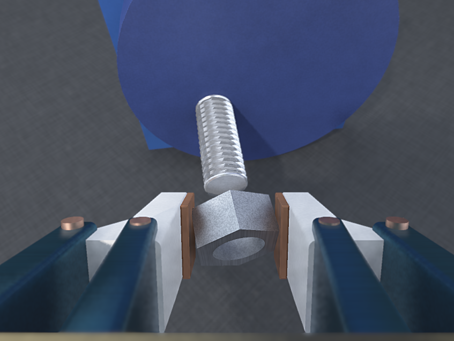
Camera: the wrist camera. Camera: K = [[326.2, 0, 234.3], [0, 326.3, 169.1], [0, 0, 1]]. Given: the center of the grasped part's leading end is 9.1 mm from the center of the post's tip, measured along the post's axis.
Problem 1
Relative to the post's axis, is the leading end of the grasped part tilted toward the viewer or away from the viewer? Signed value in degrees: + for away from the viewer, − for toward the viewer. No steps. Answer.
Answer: 0

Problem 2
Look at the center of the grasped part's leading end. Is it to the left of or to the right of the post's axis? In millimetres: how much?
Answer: 0.0 mm

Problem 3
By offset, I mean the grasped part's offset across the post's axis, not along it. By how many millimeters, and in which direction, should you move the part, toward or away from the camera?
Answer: 1.6 mm toward the camera

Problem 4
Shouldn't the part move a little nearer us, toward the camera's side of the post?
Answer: Yes

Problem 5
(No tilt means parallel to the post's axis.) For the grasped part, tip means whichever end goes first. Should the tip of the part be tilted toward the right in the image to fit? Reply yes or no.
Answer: yes

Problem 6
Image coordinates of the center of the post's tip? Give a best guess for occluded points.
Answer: [226, 187]

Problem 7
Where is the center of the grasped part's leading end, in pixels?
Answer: [230, 212]

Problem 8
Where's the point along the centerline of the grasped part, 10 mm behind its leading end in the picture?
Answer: [236, 239]

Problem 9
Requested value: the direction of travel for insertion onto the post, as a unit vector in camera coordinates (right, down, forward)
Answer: [-0.15, -0.81, 0.57]

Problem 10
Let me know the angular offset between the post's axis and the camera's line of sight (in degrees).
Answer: 58

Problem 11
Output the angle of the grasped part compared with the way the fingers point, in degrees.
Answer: 45

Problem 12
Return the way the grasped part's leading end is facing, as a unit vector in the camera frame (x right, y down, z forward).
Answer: [-0.21, -0.80, 0.57]

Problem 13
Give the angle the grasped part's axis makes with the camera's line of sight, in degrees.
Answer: 62

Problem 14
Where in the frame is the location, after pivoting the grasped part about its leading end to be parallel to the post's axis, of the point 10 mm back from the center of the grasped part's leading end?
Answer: [234, 239]
